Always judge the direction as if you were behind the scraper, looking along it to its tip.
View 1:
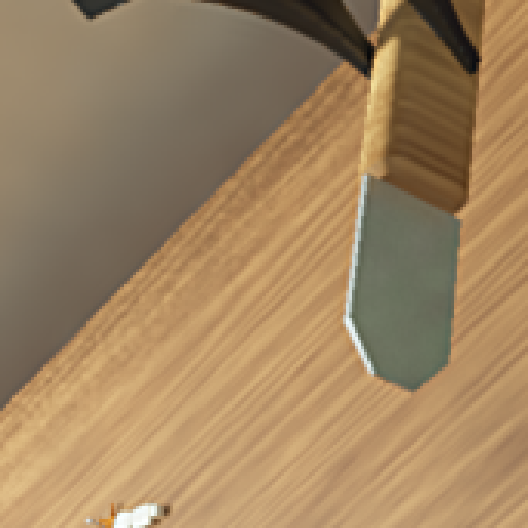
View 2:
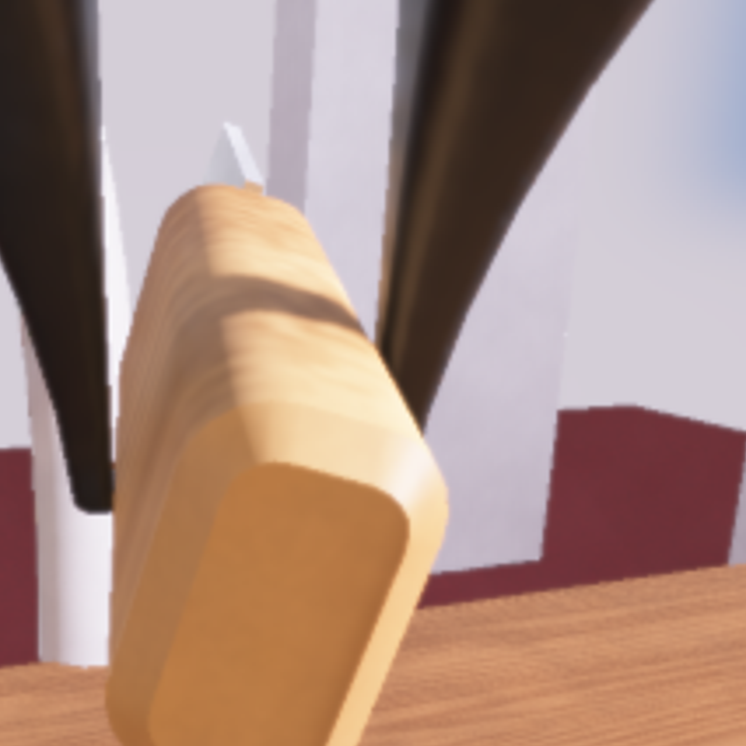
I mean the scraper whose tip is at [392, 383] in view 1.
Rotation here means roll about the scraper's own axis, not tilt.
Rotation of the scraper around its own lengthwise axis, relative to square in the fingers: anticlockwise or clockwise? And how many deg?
17° clockwise
